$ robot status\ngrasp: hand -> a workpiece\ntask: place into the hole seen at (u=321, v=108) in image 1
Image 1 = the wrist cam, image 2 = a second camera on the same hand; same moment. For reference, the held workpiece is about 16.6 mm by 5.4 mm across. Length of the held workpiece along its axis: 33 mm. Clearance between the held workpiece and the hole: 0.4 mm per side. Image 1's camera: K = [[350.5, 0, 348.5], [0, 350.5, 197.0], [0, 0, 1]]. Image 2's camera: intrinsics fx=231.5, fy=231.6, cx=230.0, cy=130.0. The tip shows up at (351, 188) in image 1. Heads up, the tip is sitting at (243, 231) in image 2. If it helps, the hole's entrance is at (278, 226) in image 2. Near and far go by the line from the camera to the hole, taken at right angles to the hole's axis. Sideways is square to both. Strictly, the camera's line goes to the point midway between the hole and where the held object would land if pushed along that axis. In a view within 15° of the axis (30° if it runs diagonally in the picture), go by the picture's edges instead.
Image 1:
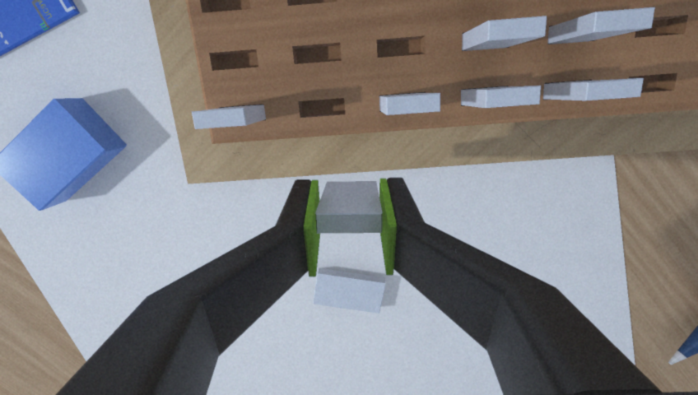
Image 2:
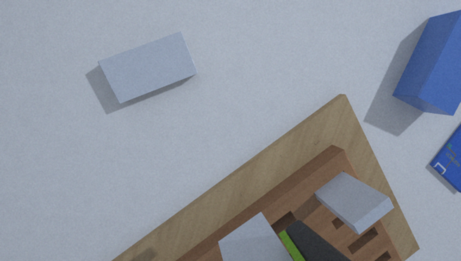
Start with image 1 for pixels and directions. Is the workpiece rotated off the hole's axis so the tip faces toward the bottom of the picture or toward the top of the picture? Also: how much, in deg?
0.1° up
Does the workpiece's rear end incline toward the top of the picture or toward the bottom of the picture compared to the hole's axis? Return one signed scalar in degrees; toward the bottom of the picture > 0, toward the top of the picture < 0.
0.1
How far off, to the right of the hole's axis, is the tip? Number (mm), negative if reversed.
11
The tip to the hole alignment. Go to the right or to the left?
Left
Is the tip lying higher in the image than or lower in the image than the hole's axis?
Lower
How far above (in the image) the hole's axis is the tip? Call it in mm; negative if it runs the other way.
-26
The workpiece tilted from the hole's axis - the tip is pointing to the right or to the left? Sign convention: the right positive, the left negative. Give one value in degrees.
1.1
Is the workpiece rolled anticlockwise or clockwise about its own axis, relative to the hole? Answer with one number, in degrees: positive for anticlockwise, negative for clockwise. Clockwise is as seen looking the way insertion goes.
-2.9
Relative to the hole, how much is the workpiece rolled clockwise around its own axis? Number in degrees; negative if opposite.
2.9
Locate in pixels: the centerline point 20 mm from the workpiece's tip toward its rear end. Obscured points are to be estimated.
(350, 207)
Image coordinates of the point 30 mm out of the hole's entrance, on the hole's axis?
(313, 112)
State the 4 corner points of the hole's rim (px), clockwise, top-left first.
(298, 101), (344, 97), (345, 114), (300, 117)
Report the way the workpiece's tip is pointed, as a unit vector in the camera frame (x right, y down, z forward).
[0.03, -0.29, 0.96]
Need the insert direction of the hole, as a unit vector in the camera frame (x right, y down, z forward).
[0.01, -0.29, 0.96]
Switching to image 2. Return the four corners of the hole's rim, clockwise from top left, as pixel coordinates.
(259, 233), (290, 210), (296, 219), (266, 242)
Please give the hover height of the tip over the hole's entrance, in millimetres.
22
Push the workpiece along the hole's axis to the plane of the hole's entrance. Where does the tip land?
(229, 198)
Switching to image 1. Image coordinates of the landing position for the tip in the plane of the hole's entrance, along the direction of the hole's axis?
(351, 174)
